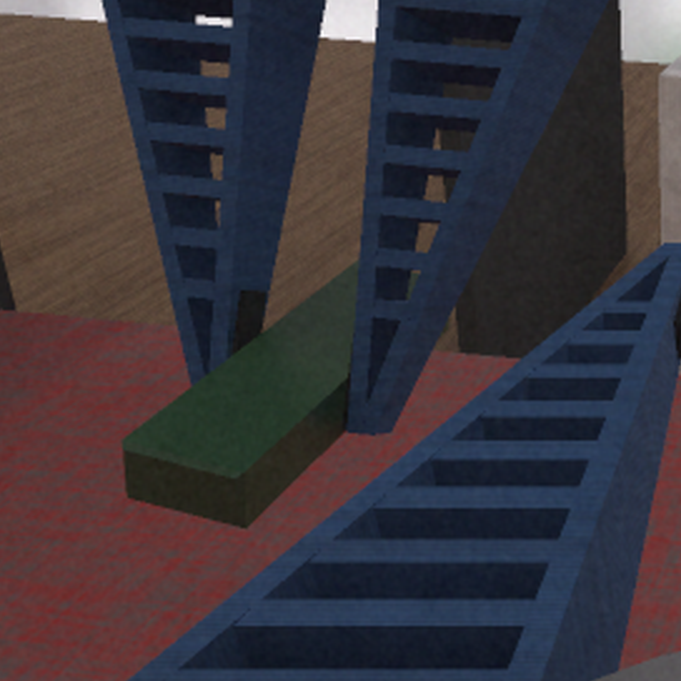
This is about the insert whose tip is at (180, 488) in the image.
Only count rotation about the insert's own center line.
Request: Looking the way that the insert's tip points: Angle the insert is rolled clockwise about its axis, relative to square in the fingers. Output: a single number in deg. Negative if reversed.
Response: -9
